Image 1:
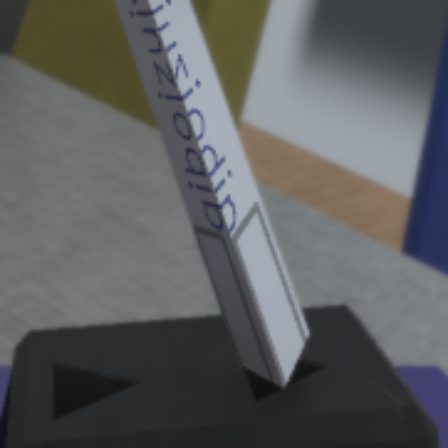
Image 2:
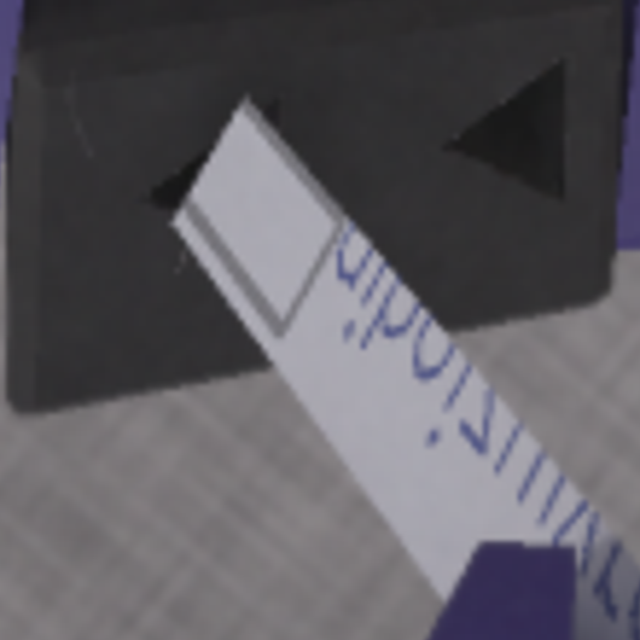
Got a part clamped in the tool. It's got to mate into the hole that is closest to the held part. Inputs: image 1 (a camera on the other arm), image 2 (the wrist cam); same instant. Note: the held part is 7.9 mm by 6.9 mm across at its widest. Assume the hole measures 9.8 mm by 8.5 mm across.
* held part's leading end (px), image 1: [277, 361]
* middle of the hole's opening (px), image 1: [272, 369]
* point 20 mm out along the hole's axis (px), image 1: [260, 155]
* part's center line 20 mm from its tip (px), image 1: [206, 157]
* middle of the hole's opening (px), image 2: [233, 183]
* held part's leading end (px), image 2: [235, 170]
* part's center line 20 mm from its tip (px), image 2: [389, 365]
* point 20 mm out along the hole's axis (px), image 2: [274, 410]
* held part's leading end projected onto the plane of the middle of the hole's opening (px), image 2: [232, 153]
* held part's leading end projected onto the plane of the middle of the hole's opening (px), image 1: [278, 380]
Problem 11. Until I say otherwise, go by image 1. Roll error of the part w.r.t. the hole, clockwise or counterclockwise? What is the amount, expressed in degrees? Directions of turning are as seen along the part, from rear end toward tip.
counterclockwise, 23°
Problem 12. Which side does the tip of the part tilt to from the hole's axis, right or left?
right
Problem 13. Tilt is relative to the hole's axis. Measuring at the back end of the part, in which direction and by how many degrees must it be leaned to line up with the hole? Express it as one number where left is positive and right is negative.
-18°
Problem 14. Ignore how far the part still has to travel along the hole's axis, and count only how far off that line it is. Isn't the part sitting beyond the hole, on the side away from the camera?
No
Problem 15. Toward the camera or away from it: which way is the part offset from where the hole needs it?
Toward
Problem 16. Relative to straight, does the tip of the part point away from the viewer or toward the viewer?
away
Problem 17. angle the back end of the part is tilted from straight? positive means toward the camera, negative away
+4°
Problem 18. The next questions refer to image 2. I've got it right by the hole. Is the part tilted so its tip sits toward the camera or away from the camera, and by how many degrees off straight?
Tip toward the camera, 4°
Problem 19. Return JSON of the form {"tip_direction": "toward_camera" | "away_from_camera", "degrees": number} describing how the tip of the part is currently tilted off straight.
{"tip_direction": "toward_camera", "degrees": 4}
